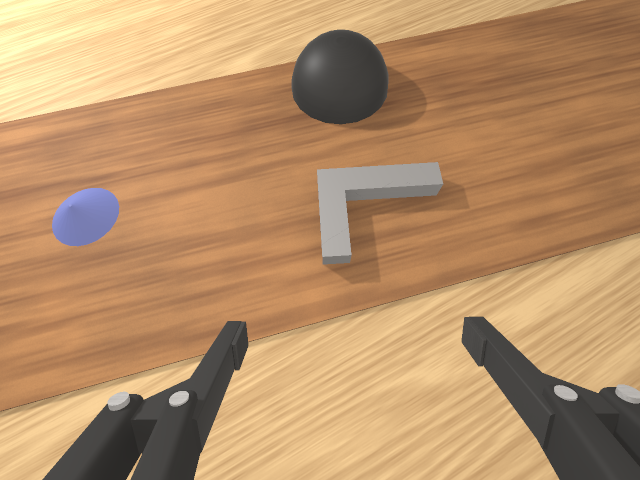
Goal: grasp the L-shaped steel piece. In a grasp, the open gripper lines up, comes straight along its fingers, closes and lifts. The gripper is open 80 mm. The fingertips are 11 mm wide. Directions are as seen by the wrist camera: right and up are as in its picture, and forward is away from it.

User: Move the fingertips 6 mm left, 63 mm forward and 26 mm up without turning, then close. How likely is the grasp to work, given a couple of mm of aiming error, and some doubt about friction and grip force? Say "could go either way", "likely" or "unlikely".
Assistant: likely

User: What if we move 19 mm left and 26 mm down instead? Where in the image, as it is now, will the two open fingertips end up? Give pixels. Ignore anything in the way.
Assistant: (197, 403) and (411, 400)

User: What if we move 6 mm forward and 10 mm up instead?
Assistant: (251, 304) and (455, 300)

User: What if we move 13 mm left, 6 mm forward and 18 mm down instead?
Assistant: (217, 374) and (421, 371)

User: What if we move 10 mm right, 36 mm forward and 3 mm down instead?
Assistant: (285, 318) and (450, 314)

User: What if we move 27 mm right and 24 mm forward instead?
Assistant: (319, 317) and (498, 314)

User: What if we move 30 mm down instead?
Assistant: (247, 413) and (462, 410)

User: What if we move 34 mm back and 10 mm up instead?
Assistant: (218, 333) and (521, 327)
